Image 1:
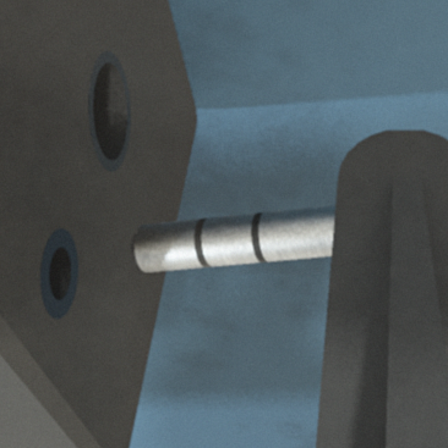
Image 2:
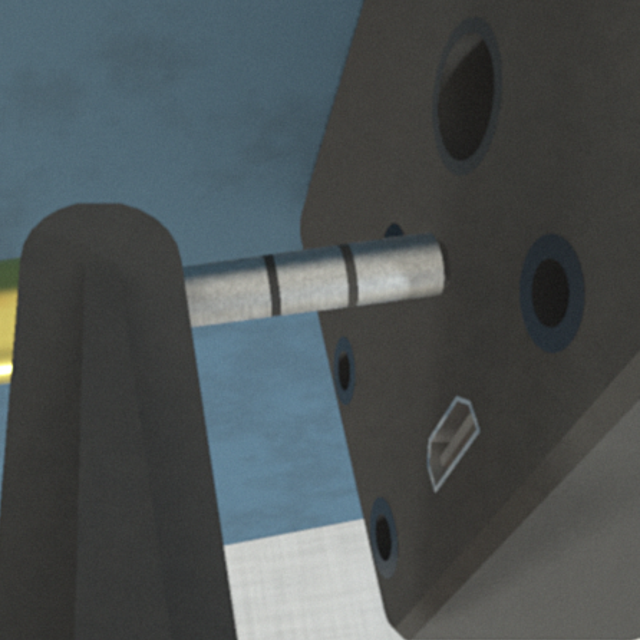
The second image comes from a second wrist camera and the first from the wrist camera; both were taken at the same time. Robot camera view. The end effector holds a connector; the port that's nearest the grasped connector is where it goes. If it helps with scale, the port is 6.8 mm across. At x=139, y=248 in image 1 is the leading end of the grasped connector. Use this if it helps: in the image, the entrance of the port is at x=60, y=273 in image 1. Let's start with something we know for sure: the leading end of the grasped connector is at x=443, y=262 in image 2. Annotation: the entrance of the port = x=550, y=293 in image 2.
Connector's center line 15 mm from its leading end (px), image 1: x=248, y=238
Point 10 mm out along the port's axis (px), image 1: x=138, y=273
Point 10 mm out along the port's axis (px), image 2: x=447, y=293
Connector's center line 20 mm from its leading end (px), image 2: x=241, y=289
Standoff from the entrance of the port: 9.4 mm
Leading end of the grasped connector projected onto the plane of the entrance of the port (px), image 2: x=537, y=262
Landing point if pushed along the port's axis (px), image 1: x=68, y=248
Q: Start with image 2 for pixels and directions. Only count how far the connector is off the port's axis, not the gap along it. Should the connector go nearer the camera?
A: Yes
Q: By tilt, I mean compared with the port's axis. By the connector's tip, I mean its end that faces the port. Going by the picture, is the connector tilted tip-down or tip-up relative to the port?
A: tip-up
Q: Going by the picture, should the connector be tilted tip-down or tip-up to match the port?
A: tip-down
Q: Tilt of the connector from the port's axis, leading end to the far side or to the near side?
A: Near side
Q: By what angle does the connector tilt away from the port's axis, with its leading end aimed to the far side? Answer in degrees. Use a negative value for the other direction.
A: -8
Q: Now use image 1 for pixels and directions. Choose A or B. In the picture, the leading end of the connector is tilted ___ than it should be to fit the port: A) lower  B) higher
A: A
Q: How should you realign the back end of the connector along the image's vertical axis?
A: Tilt it down
